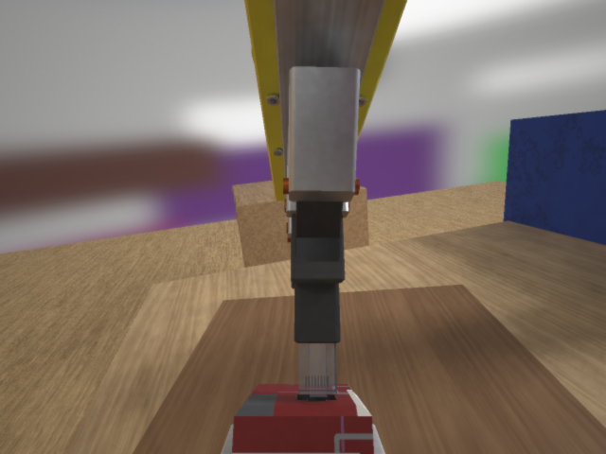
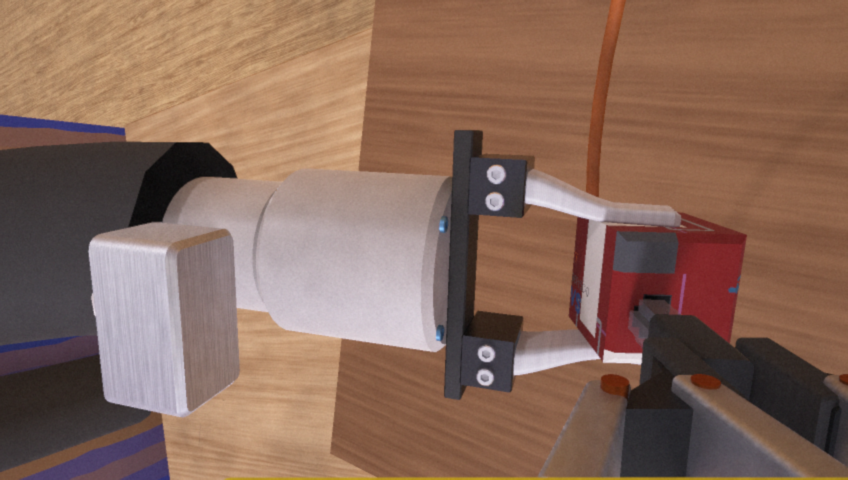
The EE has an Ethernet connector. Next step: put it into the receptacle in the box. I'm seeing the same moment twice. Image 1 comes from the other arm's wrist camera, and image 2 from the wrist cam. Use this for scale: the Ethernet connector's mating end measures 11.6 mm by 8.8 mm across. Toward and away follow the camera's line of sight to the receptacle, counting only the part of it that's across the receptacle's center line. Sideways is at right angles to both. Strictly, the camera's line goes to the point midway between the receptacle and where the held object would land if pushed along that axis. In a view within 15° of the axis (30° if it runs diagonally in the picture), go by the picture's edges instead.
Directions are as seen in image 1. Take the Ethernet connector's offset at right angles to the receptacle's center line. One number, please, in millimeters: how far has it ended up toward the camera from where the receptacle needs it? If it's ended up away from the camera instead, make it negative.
+2.2 mm

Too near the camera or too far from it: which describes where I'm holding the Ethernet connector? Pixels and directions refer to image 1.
Too near the camera.

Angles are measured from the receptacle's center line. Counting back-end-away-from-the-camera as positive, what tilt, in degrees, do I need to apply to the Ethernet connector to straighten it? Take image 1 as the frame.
3.4 degrees

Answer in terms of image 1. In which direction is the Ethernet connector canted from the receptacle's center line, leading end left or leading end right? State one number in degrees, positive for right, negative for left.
0.0

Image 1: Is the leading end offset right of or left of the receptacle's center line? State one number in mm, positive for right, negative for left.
0.4
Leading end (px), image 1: (317, 392)
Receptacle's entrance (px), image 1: (316, 396)
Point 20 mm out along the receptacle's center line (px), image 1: (315, 330)
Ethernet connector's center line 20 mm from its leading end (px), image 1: (316, 324)
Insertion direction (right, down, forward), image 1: [0.00, 0.96, -0.29]
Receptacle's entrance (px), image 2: (654, 316)
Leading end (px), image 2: (649, 319)
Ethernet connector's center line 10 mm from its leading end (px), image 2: (663, 333)
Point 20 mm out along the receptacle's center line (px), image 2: (690, 346)
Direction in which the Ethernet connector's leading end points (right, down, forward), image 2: [0.06, -0.21, 0.98]
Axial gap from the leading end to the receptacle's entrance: 1.8 mm
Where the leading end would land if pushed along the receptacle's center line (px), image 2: (646, 317)
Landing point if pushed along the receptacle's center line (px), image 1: (317, 398)

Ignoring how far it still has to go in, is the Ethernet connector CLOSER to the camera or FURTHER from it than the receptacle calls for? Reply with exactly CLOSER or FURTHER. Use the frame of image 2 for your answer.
CLOSER

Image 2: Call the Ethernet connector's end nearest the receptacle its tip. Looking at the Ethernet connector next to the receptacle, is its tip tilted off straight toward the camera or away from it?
Its tip is tilted off away from the camera.
